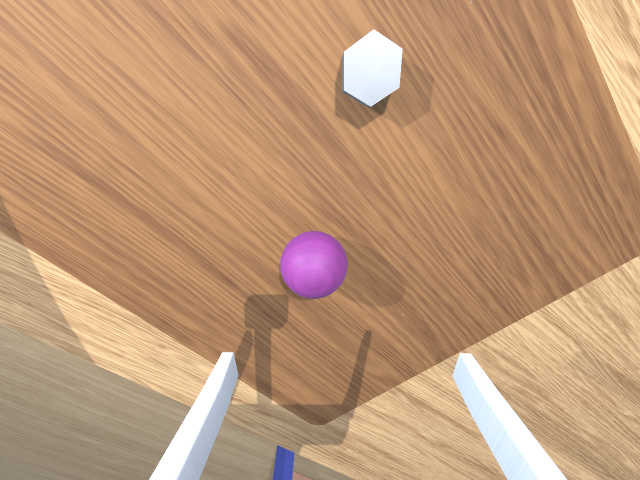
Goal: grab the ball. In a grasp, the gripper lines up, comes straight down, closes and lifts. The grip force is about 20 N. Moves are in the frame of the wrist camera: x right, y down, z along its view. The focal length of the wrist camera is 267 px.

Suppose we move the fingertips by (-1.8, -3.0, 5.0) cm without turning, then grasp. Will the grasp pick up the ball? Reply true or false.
false

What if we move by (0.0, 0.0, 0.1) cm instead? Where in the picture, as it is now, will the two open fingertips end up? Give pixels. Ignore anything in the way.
(236, 363) and (454, 364)

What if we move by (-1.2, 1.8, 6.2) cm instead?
(247, 348) and (394, 349)
